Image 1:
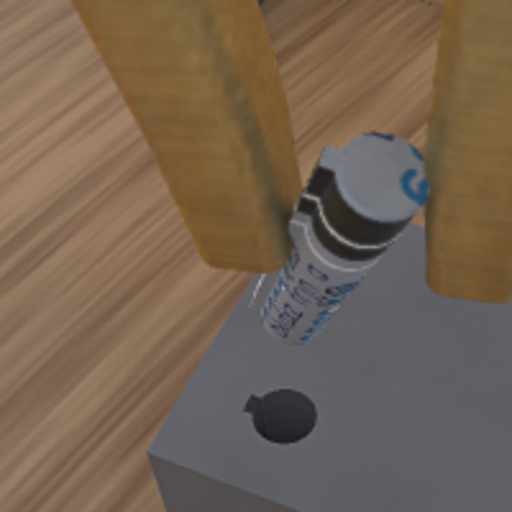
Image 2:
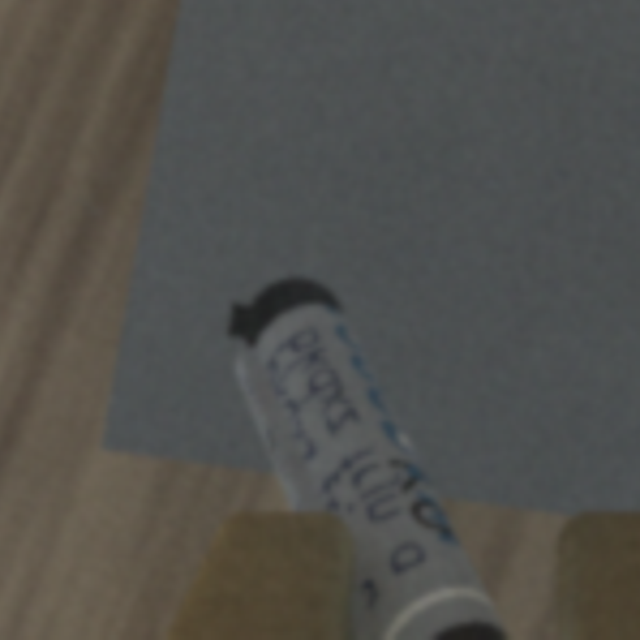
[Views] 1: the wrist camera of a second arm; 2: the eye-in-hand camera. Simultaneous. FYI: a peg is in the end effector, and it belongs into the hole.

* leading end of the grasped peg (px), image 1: [292, 314]
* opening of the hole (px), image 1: [284, 416]
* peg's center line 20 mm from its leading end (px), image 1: [325, 264]
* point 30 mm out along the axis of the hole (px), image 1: [273, 271]
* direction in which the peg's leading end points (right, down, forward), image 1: [-0.24, 0.17, 0.95]
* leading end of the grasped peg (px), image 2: [301, 347]
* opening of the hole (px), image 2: [294, 328]
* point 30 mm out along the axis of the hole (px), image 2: [292, 465]
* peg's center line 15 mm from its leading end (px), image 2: [362, 477]
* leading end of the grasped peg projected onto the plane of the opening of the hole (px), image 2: [302, 280]
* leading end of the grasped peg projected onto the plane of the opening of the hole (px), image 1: [296, 392]

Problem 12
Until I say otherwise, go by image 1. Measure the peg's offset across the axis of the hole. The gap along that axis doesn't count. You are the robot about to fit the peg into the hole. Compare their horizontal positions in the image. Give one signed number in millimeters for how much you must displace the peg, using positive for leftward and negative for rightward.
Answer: +1.9 mm

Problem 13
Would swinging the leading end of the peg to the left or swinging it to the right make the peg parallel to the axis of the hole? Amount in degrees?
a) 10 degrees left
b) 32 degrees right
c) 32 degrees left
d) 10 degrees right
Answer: d

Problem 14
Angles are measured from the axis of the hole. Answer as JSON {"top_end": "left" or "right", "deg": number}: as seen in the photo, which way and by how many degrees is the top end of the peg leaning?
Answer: {"top_end": "right", "deg": 10}

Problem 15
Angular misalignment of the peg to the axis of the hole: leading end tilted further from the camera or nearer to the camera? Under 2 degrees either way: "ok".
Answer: further

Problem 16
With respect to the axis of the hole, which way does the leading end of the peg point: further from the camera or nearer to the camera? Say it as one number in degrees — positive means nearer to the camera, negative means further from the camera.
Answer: -24

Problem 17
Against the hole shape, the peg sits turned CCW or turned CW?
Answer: CCW

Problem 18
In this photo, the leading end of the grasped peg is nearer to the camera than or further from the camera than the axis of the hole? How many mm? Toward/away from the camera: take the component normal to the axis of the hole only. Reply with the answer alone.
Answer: 3.8 mm further

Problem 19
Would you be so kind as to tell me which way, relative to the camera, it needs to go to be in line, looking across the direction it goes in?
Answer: Toward the camera

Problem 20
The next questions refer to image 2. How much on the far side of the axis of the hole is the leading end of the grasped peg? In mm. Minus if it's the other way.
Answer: -4.2

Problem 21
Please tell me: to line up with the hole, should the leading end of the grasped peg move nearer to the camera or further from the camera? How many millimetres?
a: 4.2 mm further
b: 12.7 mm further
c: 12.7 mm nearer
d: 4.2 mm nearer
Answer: a
